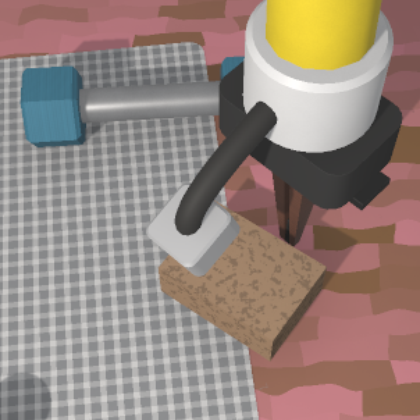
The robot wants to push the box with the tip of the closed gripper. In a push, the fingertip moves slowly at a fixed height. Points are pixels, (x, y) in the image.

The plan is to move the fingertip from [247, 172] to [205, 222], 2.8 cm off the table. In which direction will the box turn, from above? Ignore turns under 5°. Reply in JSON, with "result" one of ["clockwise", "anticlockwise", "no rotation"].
{"result": "anticlockwise"}
